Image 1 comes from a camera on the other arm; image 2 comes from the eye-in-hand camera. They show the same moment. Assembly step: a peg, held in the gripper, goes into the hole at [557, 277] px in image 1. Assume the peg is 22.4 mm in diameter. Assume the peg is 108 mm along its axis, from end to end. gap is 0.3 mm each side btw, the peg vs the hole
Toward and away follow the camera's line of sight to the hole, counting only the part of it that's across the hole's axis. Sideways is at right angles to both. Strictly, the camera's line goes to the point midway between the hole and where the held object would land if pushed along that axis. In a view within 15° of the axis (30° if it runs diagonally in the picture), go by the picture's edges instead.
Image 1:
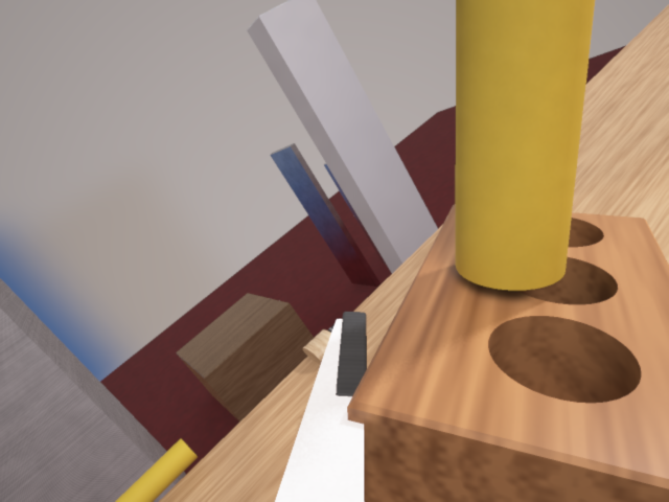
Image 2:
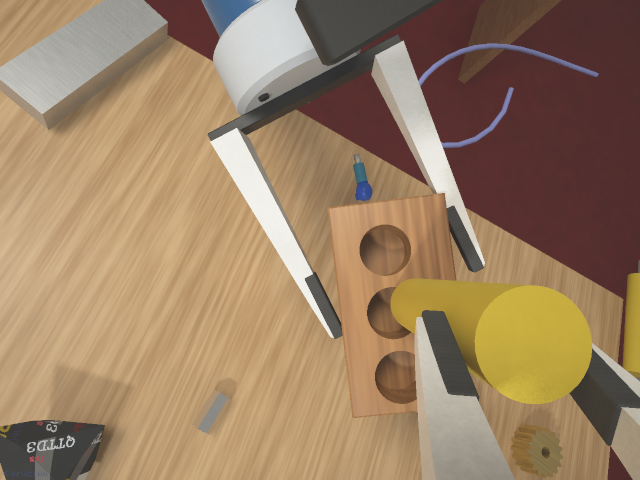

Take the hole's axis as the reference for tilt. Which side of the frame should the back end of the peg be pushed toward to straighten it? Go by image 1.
Right
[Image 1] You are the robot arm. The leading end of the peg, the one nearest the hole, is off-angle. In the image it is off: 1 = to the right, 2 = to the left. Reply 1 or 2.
1
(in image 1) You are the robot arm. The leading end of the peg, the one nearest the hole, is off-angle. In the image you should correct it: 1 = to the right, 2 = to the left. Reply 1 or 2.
2
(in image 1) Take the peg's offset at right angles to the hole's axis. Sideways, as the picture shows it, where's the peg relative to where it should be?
Too far left
